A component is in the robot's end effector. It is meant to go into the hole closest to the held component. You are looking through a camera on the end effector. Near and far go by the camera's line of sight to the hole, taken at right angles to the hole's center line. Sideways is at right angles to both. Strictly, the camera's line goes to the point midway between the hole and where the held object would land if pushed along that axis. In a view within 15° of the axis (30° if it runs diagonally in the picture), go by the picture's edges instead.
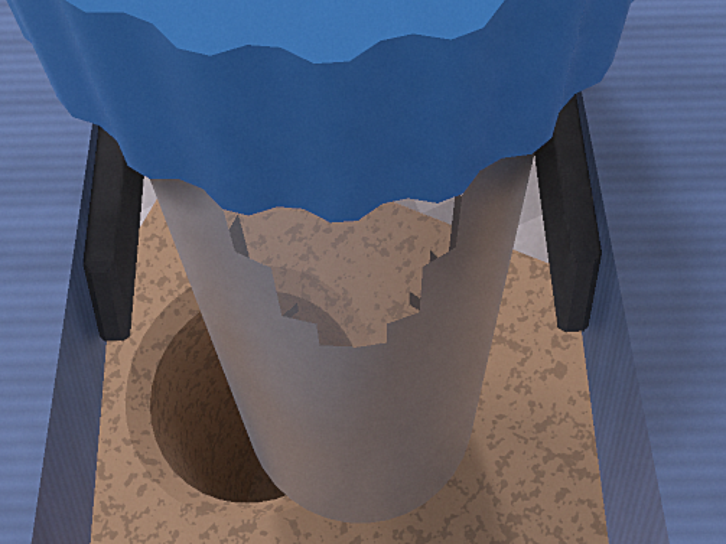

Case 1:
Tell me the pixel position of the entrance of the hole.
(250, 386)

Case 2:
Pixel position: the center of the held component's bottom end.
(359, 407)

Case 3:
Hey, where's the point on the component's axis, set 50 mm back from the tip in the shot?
(338, 121)

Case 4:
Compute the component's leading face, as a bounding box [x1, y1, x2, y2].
[259, 308, 460, 512]

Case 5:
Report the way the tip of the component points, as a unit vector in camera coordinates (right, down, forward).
[0.04, 0.46, 0.89]

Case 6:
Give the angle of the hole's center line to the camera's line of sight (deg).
23 deg

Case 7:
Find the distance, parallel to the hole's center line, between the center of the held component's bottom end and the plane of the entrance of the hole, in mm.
7.9 mm

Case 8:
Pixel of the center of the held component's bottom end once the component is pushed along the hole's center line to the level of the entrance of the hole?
(378, 443)

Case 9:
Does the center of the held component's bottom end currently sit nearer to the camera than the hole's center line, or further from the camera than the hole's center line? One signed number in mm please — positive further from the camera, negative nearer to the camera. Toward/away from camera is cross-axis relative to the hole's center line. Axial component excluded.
-8.9

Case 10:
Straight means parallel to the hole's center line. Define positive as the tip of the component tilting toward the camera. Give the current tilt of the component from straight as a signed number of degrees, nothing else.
-10

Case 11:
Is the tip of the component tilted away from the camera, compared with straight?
Yes

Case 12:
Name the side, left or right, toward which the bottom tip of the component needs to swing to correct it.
right

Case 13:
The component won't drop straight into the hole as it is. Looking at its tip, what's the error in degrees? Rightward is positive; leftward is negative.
-4°

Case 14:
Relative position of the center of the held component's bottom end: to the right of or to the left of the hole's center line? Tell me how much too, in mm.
right, 5.8 mm

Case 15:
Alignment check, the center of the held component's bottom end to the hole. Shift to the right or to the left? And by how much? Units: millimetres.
left, 5.8 mm
